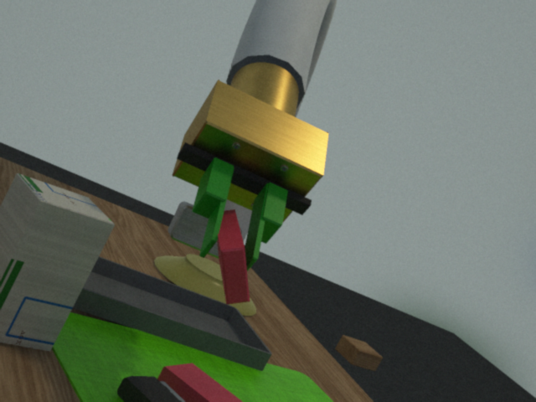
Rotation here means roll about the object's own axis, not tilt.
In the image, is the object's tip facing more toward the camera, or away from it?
toward
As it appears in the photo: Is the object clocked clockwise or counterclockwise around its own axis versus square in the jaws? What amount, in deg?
counterclockwise, 32°
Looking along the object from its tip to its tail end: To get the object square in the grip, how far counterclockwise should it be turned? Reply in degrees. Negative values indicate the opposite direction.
-32
